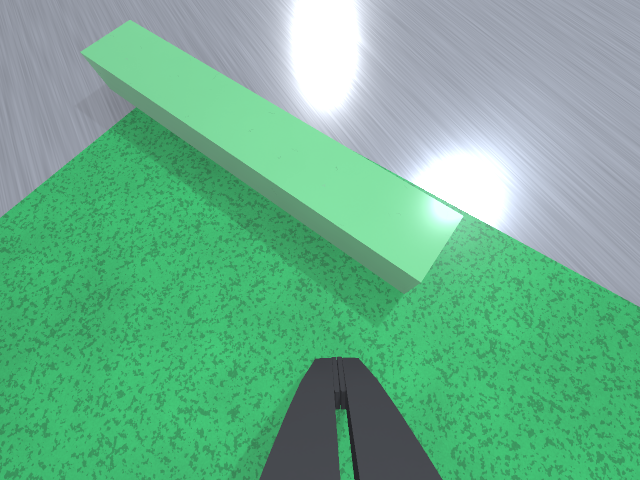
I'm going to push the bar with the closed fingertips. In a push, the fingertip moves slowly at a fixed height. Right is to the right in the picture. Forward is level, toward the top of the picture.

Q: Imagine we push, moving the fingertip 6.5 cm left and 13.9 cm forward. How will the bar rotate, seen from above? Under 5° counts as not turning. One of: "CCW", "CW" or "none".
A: none
